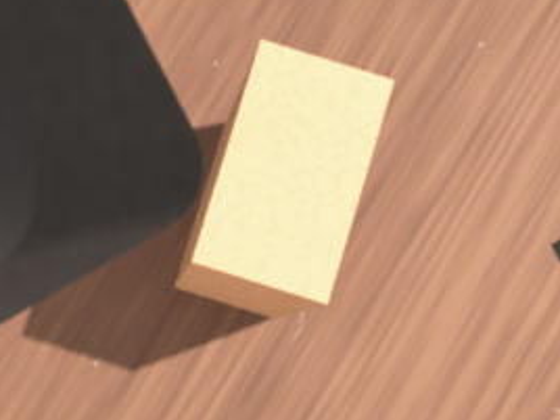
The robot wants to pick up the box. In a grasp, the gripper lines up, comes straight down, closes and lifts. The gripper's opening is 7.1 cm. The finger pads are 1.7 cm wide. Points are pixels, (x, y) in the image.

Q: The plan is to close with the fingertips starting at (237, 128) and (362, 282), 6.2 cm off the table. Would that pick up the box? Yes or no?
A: No
